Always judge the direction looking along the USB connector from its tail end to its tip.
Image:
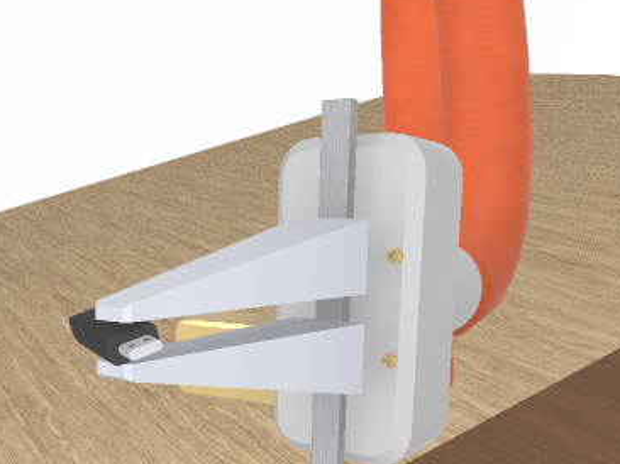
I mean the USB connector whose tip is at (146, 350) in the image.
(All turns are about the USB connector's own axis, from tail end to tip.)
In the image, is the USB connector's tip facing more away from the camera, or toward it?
toward
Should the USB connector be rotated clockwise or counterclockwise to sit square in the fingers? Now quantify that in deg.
counterclockwise, 18°
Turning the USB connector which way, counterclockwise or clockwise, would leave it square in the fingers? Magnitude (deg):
counterclockwise, 18°
